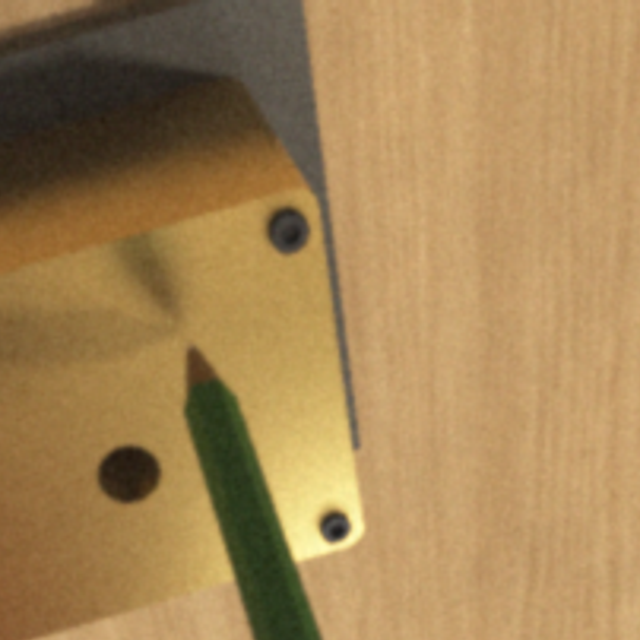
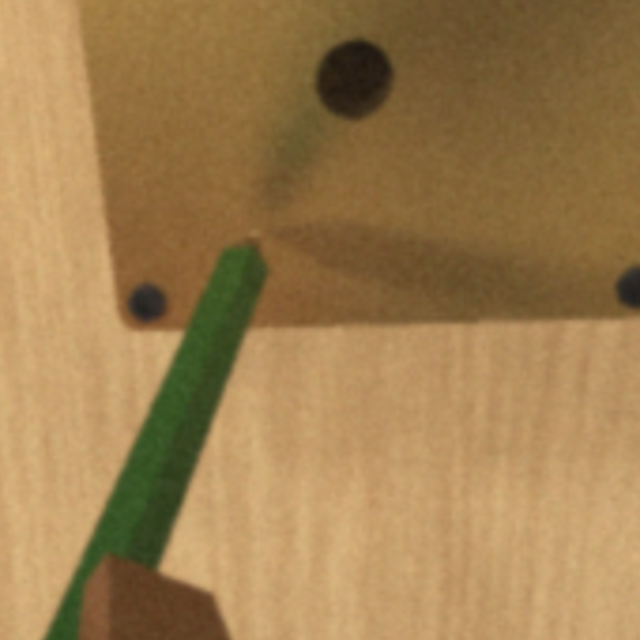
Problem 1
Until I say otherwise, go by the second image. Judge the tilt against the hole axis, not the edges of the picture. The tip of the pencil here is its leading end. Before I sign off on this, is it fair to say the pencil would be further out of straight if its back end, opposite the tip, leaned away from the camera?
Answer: No

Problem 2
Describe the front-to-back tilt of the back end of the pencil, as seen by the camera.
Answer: Leaning toward the camera

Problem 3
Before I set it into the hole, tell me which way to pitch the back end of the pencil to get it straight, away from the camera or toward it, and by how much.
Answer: Away from the camera by 3°

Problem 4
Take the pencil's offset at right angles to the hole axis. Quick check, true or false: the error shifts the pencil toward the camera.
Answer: False

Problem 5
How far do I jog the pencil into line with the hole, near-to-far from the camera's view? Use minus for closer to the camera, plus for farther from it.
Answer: -26.6 mm

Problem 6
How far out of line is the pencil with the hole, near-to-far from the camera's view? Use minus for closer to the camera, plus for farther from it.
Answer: +26.6 mm

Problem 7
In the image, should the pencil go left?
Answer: No

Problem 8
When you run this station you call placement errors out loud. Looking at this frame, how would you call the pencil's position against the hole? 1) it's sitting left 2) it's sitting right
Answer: 1
